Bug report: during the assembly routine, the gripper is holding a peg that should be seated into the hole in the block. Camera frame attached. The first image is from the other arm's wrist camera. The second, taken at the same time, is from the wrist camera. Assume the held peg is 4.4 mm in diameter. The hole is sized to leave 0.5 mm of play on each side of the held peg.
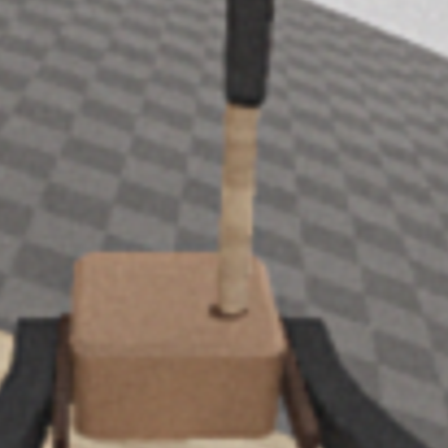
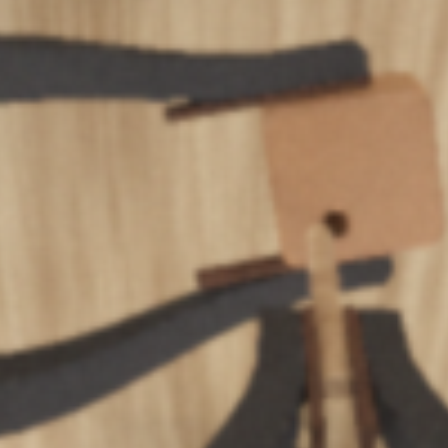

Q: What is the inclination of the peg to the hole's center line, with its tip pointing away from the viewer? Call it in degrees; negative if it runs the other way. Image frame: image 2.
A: 1.0
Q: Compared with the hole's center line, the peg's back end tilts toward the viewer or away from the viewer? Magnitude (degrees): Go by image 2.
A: toward, 1.0°
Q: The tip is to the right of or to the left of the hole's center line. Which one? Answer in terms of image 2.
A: left
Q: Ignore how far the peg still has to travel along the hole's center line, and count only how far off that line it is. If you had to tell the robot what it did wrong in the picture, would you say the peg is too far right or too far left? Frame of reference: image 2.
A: I'd say it's too far left.
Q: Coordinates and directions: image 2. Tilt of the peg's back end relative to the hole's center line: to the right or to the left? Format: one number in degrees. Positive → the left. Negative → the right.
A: 1.4
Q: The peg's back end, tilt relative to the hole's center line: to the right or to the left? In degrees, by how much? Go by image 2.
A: left, 1.4°
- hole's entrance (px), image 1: (226, 310)
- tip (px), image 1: (231, 306)
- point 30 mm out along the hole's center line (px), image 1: (238, 120)
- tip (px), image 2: (318, 234)
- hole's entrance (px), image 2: (335, 224)
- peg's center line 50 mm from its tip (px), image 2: (334, 361)
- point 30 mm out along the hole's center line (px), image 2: (351, 293)
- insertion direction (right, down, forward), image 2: [-0.10, -0.47, 0.88]
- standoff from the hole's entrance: 3 mm
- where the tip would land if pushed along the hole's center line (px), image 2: (317, 229)
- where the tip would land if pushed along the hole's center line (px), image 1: (230, 321)
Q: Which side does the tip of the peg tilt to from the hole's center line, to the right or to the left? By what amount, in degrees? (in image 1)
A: right, 0.7°
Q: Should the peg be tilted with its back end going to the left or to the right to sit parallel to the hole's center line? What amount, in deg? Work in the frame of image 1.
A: right, 0.7°
